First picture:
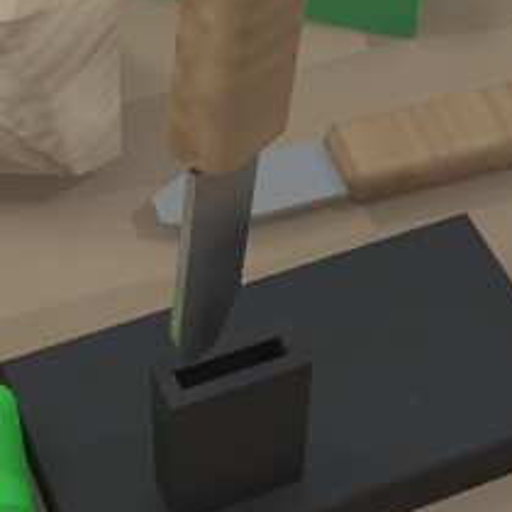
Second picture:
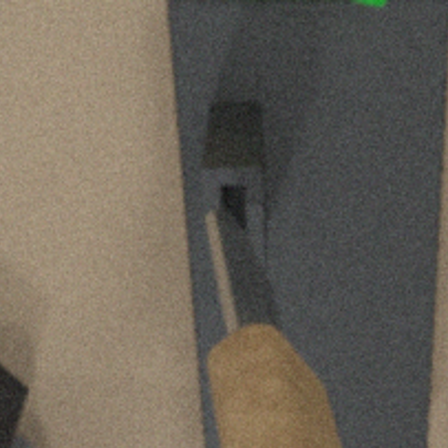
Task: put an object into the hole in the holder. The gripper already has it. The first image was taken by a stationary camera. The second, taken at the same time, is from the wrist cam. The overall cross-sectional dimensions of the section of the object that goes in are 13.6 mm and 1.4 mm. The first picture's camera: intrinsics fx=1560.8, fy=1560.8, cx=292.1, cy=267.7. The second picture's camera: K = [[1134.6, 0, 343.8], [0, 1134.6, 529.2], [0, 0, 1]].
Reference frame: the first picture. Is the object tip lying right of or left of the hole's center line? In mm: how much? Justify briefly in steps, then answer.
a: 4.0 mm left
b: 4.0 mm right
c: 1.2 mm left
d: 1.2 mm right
Tip at [200, 353], hole at [231, 361]
Gap along the axis ≈ 4.5 mm
Pushed straight in, it lands at [200, 372]
Its miss has a component of 30.2 px left
Scale that way ≈ 7.48 px/mm
Offset = 30.2 / 7.48 = 4.0 mm
So: a

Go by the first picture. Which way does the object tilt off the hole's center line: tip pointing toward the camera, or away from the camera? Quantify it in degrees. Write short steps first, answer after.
If it were straight, the object would be seen about 35° from end-on
It's seen about 46° from end-on
Its back end leans 46 - 35 = 11° away from the camera, so its tip points toward the camera
So: toward, 11°

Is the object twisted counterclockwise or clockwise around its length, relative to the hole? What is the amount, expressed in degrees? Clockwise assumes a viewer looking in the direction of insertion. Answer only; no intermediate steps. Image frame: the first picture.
counterclockwise, 32°

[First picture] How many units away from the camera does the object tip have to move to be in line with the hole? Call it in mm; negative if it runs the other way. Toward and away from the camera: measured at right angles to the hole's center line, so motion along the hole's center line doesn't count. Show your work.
The first picture: tip at [200, 353], hole at [231, 361]
The second picture: tip at [232, 220], hole at [235, 238]
Let g be the gap along the axis, d the offset away from the first picture's camera, and s the offset to the right in the first picture
s ≈ -4.0 mm
In the first picture it looks 1.0 mm out along the axis: 0.57 g + 0.82 d + 0.01 s = 1.0
In the second picture it looks -0.6 mm across the axis (right is positive): 0.96 d - 0.28 s = -0.6
Solving: g = 4.4 mm, d = -1.8 mm
So: +1.8

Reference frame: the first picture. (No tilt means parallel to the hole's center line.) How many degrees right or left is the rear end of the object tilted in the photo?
5° right.

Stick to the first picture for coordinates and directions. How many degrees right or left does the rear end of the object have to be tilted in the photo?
5° left.
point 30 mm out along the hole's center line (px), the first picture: [233, 217]
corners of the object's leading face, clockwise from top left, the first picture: [185, 364], [211, 340], [215, 342], [189, 366]
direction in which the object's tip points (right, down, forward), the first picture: [-0.13, 0.75, 0.65]
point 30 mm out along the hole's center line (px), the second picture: [230, 334]
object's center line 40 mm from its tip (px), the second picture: [272, 401]
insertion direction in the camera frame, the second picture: [-0.06, -0.60, 0.80]
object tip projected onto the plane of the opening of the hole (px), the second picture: [233, 208]

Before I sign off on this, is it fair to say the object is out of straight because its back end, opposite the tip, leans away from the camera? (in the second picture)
Yes

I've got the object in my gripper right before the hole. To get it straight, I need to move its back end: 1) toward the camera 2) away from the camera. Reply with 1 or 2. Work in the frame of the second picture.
1
